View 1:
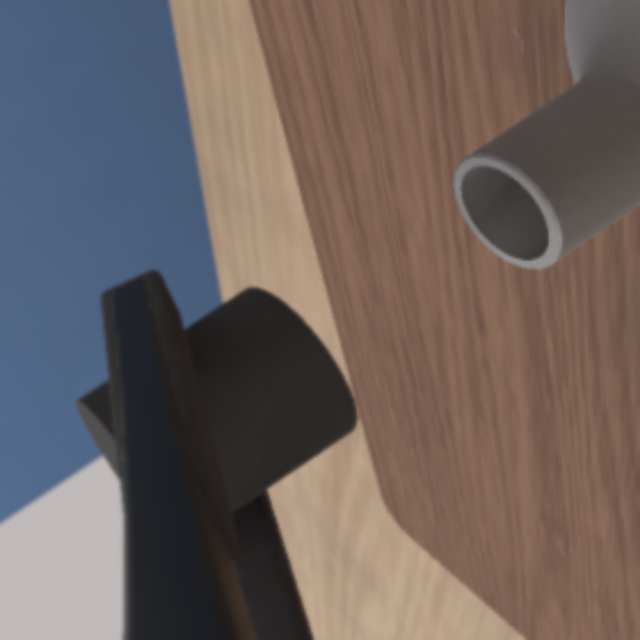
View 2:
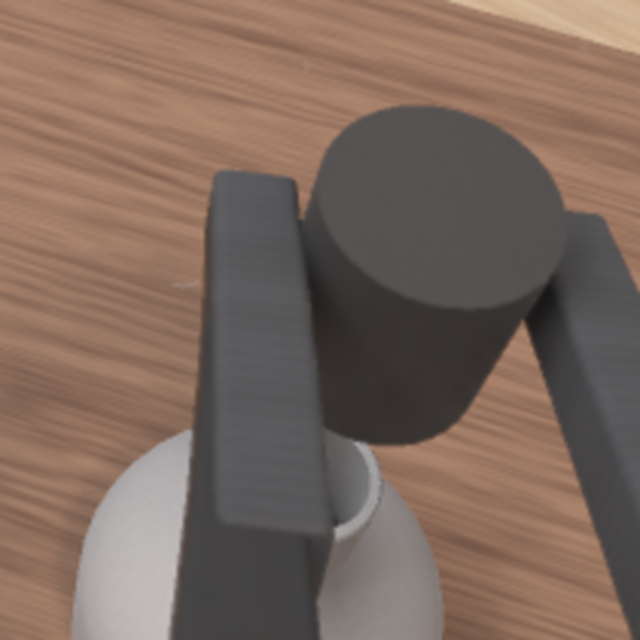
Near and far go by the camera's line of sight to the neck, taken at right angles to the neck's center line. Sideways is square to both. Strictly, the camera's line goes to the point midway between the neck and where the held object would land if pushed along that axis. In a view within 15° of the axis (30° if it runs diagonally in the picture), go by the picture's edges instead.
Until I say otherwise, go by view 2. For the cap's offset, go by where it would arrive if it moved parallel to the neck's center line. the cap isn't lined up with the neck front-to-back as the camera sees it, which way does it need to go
back, away from the camera

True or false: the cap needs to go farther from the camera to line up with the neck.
True

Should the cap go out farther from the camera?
Yes
